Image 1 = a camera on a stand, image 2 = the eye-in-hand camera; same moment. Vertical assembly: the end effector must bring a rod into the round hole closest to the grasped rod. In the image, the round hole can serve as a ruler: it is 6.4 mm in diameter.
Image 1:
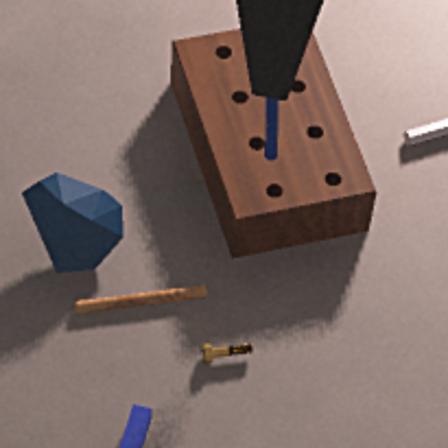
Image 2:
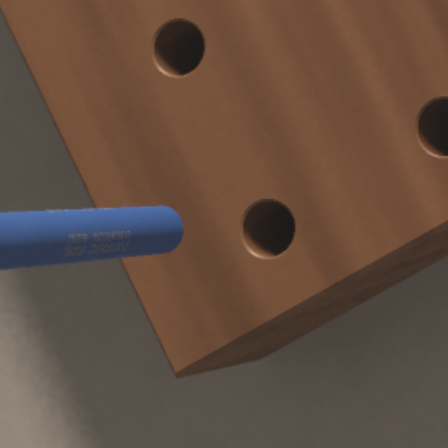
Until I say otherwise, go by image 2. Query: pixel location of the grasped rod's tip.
(162,229)
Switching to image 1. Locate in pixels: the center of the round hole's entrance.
(274,190)
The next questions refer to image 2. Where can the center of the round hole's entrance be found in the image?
(267,228)
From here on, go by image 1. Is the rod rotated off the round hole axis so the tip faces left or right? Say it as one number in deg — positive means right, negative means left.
4
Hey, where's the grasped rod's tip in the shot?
(271,155)
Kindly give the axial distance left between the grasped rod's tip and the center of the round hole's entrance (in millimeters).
19 mm
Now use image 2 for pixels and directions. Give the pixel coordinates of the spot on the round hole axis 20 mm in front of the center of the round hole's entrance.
(185,229)
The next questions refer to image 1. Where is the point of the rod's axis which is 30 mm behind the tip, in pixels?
(272,100)
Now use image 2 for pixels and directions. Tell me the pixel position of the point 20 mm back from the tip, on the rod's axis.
(38,238)
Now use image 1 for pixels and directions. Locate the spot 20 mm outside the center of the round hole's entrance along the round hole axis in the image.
(278,155)
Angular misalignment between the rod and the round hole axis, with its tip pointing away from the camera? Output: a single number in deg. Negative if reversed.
2
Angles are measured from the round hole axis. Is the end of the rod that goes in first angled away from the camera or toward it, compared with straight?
away
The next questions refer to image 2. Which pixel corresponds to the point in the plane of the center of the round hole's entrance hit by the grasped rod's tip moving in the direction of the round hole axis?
(244,229)
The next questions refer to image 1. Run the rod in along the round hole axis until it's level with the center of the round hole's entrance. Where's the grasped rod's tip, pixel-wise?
(267,189)
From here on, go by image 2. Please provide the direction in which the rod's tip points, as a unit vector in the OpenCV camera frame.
[0.28, -0.01, 0.96]
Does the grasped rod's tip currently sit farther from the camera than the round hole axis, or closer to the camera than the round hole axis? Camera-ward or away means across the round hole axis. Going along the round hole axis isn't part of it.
Farther
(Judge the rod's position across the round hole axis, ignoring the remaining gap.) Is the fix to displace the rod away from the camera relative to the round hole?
No
